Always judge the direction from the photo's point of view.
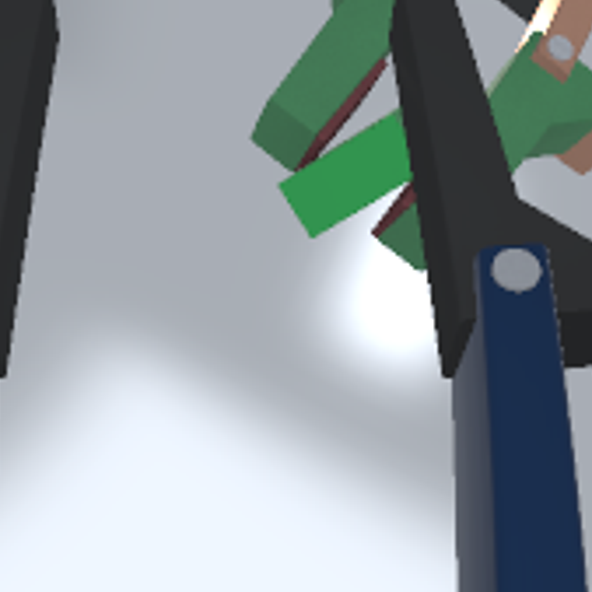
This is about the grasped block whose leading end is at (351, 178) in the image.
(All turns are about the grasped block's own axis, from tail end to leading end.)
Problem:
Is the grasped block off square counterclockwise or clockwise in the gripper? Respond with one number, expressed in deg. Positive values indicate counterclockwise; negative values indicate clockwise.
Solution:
-19.6
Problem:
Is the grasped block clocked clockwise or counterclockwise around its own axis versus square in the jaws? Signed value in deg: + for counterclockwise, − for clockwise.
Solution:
-19.6
